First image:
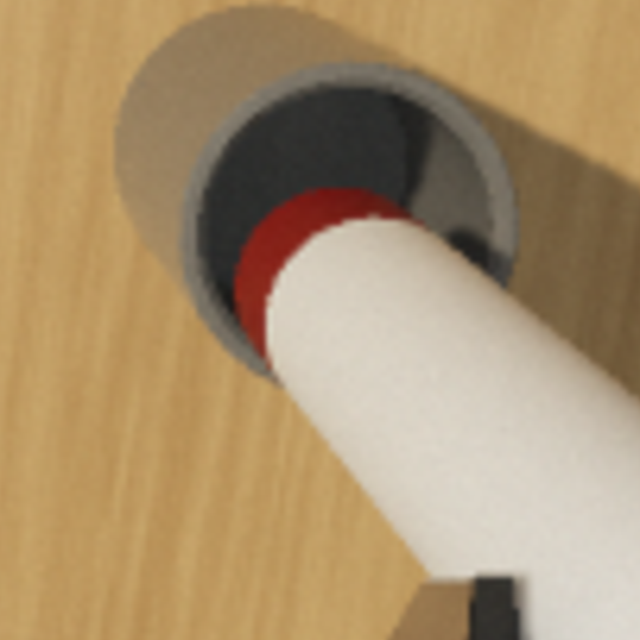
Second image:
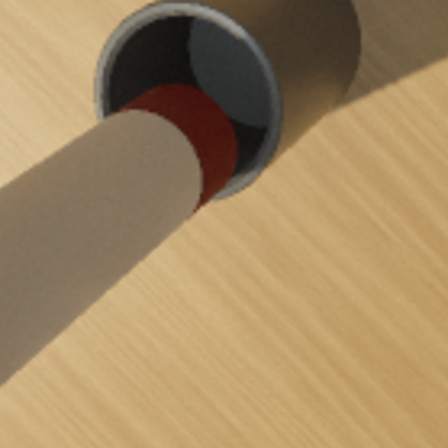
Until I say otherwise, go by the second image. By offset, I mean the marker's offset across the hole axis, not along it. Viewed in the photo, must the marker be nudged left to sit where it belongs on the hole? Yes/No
Yes
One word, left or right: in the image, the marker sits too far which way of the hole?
right
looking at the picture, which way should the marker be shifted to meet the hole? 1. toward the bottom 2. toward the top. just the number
2
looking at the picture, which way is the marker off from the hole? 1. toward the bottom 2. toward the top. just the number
1
